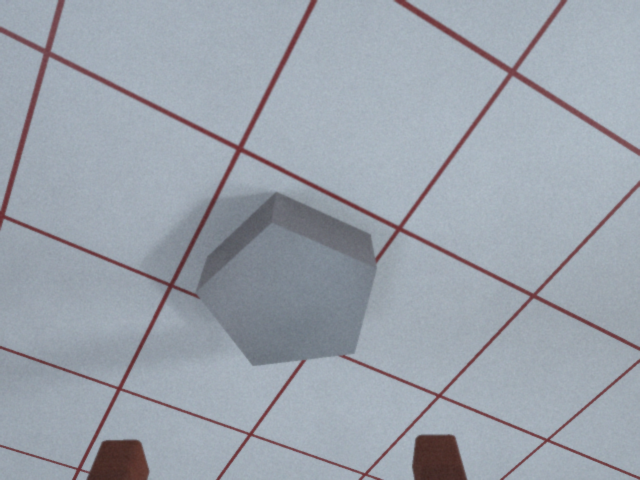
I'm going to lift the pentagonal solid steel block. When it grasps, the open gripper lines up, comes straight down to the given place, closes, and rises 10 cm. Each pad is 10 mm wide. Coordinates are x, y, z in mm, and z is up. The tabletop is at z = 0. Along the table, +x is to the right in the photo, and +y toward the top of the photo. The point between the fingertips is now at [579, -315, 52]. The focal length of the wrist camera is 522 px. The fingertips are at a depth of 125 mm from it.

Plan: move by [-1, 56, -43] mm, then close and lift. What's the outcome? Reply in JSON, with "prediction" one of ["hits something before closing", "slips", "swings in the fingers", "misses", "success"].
{"prediction": "misses"}

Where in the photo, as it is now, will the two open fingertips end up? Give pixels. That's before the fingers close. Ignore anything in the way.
[152, 166] and [403, 163]
